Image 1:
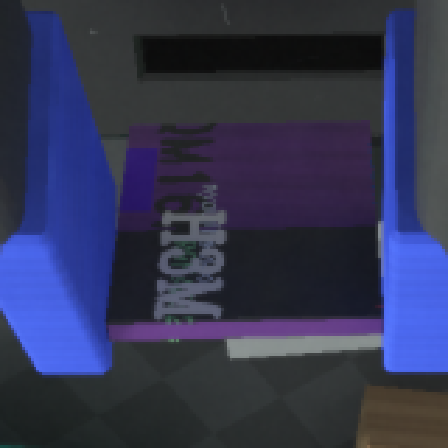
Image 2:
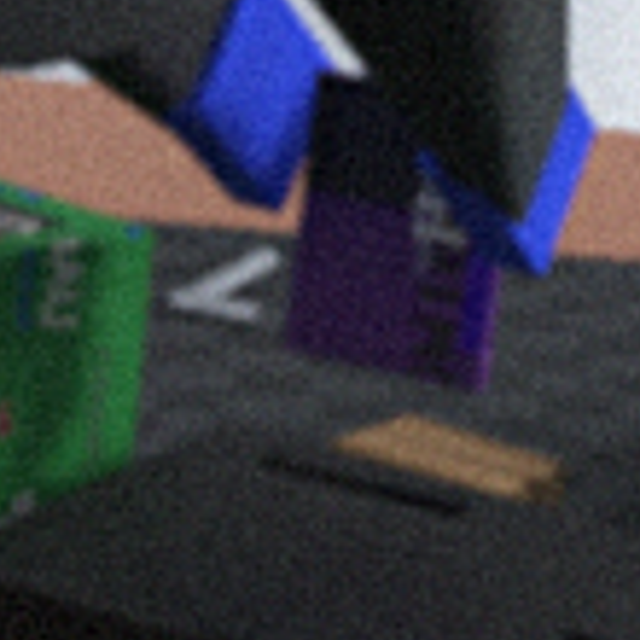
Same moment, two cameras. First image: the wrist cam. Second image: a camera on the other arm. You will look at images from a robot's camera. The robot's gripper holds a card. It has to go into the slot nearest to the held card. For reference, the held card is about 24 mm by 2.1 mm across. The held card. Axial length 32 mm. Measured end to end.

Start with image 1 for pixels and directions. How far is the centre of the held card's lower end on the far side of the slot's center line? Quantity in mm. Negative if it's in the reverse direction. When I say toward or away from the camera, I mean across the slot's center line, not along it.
1.7
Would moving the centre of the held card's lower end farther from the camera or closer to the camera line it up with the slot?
closer
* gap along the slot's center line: 12.9 mm
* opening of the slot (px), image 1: (263, 57)
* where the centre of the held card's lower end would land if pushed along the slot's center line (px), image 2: (369, 481)
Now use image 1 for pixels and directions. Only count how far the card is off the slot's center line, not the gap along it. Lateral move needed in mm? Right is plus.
0.9 mm
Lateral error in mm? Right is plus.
-0.9 mm
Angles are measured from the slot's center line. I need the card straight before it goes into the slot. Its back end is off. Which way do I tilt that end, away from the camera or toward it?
Toward the camera.
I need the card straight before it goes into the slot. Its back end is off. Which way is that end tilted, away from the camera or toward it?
Away from the camera.
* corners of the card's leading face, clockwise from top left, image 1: (129, 124), (369, 119), (369, 138), (132, 143)
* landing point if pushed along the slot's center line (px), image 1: (254, 72)
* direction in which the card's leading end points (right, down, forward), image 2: [-0.11, 0.98, 0.17]
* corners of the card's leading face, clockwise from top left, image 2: (282, 349), (290, 346), (485, 391), (478, 395)
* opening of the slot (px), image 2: (354, 482)
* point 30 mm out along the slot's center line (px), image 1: (254, 206)
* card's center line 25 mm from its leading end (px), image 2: (410, 148)
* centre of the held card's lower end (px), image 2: (382, 370)
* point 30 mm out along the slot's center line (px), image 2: (385, 221)
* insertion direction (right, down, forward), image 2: [-0.11, 0.97, 0.22]
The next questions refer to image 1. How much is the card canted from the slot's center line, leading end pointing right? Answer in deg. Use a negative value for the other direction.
-1
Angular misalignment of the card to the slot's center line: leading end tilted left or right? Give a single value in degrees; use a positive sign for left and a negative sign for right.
1
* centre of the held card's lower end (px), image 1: (250, 131)
